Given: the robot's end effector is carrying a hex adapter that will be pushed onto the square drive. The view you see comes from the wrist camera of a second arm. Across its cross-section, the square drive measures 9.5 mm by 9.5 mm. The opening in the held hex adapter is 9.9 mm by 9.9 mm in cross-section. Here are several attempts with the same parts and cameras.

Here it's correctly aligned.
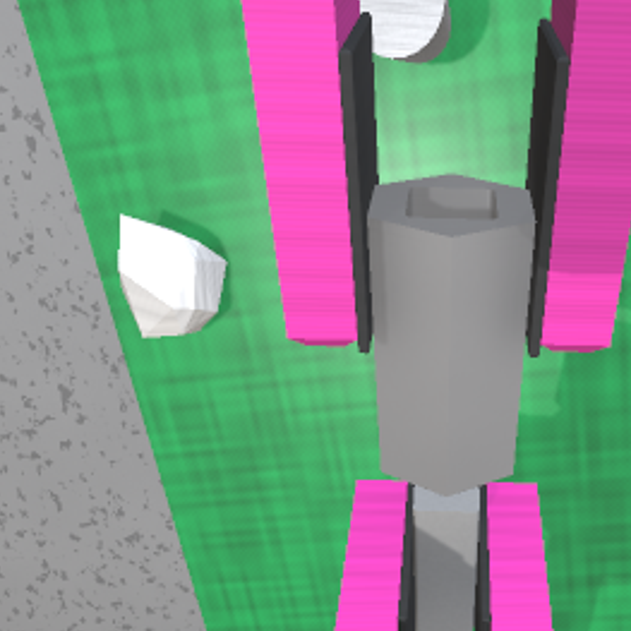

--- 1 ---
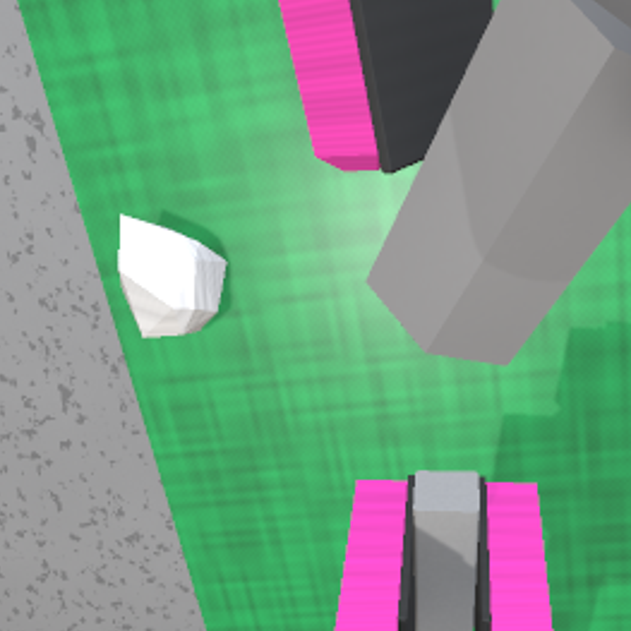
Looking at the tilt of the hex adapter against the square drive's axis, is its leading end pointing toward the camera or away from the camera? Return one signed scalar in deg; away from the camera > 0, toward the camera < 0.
16
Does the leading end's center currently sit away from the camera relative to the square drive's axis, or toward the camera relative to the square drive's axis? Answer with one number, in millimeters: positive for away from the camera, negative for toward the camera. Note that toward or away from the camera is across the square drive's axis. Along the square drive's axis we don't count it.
-5.0
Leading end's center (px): (448,300)

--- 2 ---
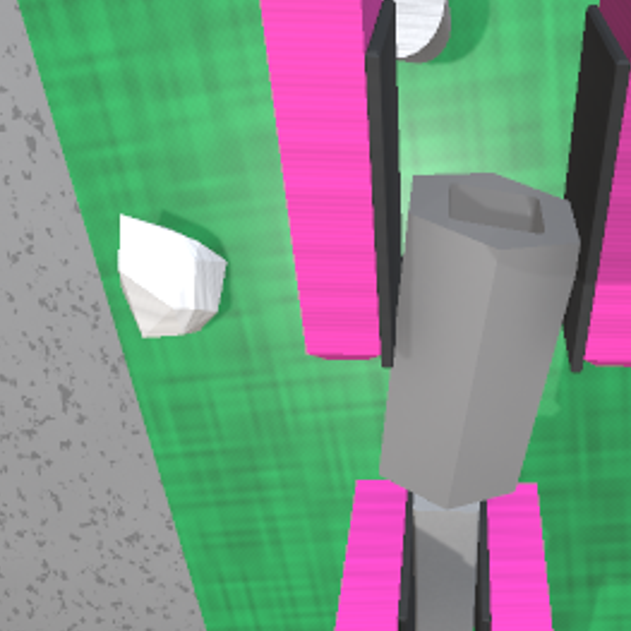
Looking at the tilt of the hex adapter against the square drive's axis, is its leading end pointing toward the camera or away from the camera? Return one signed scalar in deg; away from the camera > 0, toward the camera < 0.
2
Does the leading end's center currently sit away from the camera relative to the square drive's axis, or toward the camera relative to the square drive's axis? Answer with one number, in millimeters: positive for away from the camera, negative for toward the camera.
-4.4
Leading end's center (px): (447,460)
